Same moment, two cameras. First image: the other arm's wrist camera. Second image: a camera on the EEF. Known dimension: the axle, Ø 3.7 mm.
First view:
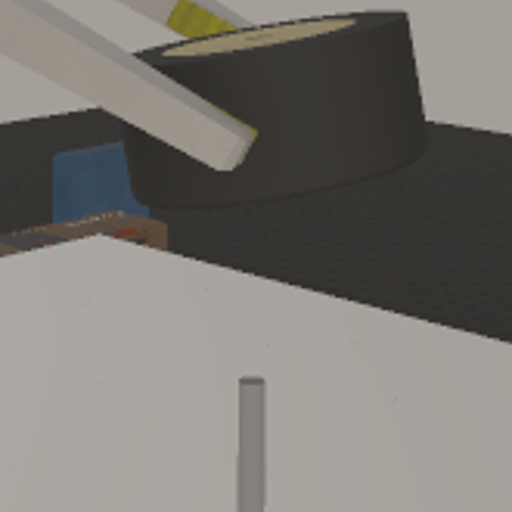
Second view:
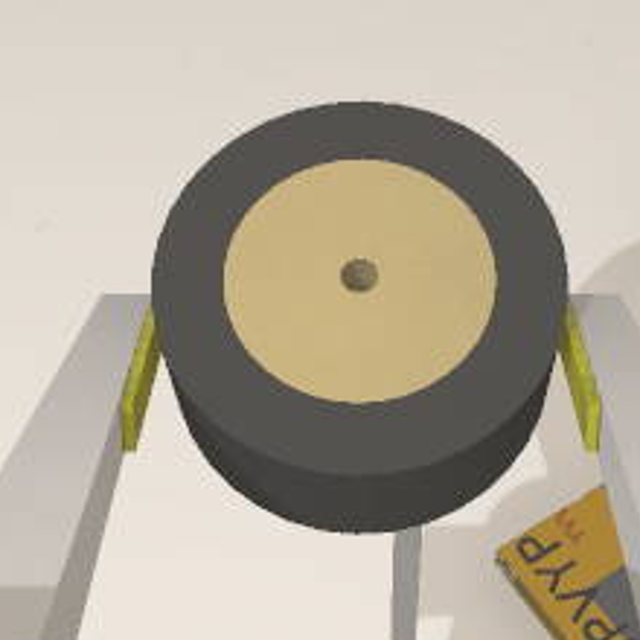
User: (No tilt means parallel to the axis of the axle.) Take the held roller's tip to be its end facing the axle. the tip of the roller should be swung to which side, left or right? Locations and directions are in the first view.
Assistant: left
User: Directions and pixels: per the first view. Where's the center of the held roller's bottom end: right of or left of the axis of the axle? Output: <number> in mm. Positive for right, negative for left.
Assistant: 4.0
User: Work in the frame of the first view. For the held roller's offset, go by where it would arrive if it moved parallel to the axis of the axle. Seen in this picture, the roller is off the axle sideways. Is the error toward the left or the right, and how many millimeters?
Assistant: Toward the right, 4.0 mm
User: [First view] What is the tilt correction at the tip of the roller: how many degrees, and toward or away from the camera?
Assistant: 3° away from the camera
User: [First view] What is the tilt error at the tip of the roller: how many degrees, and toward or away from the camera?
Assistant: 3° toward the camera
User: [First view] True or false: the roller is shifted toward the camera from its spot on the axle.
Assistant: False
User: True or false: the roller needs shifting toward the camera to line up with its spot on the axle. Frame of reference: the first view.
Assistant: True
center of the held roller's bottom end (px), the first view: x=281, y=173
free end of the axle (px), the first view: x=252, y=380
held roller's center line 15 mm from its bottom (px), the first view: x=264, y=69
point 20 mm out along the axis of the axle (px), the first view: x=252, y=239
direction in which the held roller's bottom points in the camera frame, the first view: [0.17, 0.99, 0.01]
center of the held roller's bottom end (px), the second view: x=361, y=353
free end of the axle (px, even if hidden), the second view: x=409, y=496
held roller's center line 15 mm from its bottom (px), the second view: x=360, y=295
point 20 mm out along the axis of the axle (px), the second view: x=413, y=412
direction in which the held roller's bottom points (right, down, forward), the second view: [0.01, 0.48, 0.88]
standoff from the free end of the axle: 28.1 mm
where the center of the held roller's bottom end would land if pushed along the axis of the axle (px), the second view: x=362, y=477
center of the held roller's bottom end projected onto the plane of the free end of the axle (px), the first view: x=280, y=368
